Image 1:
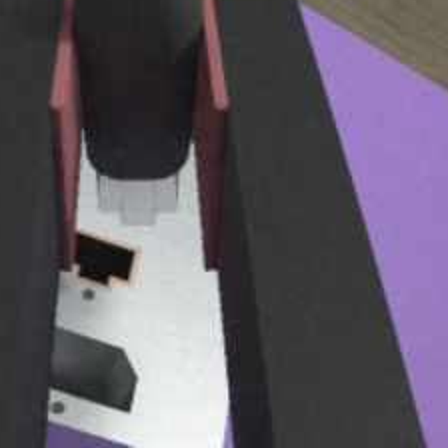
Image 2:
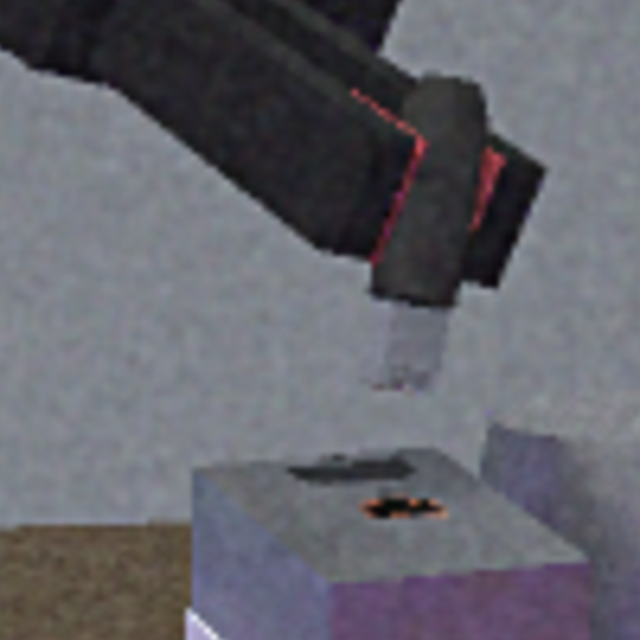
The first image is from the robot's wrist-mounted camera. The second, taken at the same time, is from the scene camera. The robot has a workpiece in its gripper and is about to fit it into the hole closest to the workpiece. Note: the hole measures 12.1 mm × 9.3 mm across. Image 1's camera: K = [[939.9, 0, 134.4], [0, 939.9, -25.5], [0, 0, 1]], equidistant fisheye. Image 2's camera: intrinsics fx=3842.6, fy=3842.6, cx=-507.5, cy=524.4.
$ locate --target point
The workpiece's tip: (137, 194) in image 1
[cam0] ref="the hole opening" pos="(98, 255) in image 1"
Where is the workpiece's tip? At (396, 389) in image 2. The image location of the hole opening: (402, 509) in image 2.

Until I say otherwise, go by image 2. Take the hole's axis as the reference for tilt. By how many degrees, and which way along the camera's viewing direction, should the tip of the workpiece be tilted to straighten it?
19° away from the camera
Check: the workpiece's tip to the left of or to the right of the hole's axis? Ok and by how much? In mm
left, 1.8 mm
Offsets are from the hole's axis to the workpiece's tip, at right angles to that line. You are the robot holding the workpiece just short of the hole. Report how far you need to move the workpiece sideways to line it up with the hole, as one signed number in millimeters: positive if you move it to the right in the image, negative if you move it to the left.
+1.8 mm
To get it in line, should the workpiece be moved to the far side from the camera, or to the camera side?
To the camera side, 2.3 mm.
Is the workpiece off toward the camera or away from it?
away
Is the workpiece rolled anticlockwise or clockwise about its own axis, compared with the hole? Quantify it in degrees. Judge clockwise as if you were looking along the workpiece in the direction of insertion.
anticlockwise, 12°
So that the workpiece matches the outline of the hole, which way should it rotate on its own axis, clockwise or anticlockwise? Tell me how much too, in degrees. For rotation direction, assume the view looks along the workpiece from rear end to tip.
clockwise, 12°
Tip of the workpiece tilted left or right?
Left
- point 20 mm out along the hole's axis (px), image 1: (134, 183)
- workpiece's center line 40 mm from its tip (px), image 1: (138, 32)
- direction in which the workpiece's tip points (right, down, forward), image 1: [0.00, 0.67, 0.75]
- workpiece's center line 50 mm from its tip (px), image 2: (447, 101)
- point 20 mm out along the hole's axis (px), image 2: (406, 397)
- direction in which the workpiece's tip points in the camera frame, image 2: [-0.17, 0.98, 0.02]
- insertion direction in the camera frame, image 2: [0.04, 0.95, 0.31]
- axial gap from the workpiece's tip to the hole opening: 20.7 mm
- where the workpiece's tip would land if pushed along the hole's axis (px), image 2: (392, 504)
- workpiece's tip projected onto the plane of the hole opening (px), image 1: (100, 269)
